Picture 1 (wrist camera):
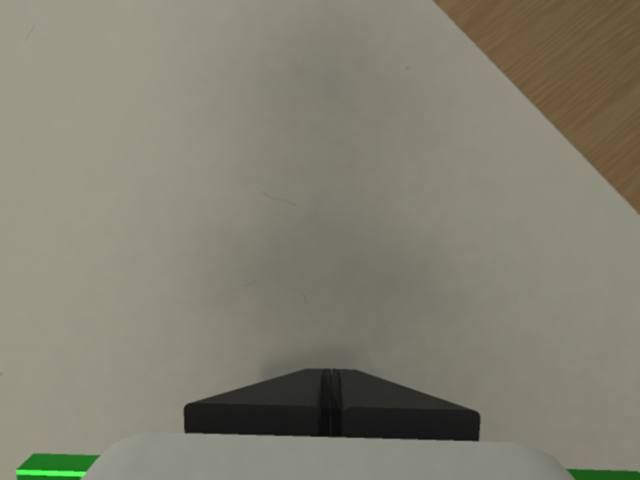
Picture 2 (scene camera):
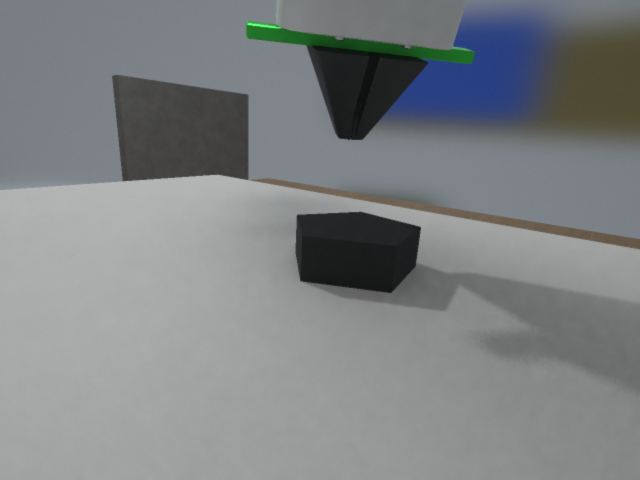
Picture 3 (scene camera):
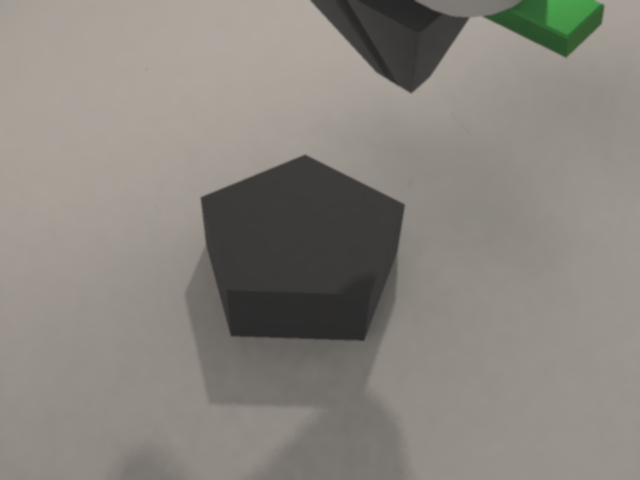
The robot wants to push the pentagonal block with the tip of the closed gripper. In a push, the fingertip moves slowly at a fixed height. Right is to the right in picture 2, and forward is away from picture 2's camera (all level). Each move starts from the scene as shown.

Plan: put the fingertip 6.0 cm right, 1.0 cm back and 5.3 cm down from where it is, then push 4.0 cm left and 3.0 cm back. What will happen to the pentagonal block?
It slides, and turns clockwise by about 35° (seen from above).

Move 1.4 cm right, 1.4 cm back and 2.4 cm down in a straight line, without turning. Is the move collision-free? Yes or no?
Yes
